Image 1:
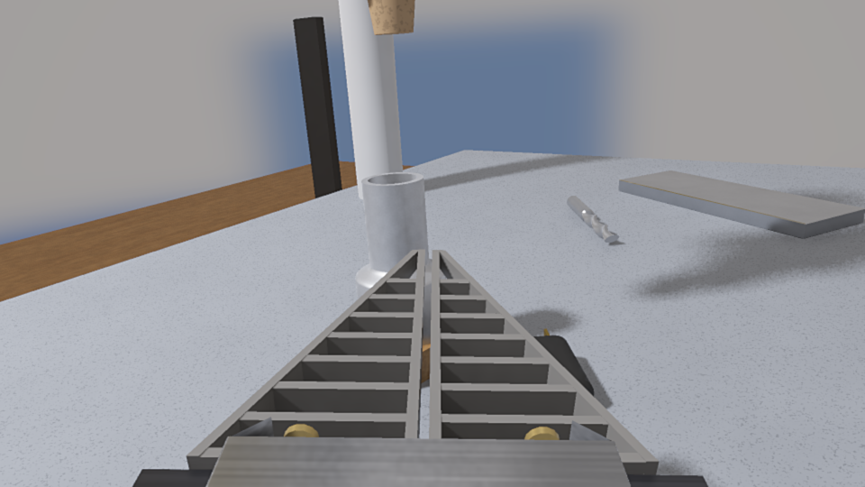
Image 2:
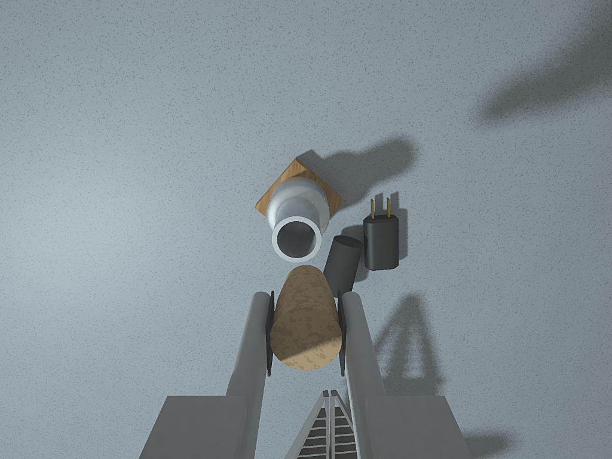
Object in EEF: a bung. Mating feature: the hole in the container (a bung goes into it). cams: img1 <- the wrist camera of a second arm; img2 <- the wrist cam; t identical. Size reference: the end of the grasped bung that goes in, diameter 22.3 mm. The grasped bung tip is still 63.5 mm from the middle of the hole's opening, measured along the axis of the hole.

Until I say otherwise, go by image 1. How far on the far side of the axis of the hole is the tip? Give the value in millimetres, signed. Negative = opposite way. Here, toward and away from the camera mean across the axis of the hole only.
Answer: 3.7
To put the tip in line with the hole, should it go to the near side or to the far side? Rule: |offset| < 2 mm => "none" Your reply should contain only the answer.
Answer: Near side
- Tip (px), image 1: x=394, y=33
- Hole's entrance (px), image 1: x=392, y=178
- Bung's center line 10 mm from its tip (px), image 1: x=392, y=9
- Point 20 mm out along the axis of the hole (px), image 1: x=388, y=135
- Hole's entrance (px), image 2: x=296, y=239
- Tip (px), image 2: x=306, y=283
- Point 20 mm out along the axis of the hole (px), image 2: x=295, y=253
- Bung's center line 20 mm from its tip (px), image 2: x=306, y=307
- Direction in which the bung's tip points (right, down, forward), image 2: [0.00, -0.32, 0.95]
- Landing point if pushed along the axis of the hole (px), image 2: x=306, y=232
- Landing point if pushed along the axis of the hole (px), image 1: x=405, y=176
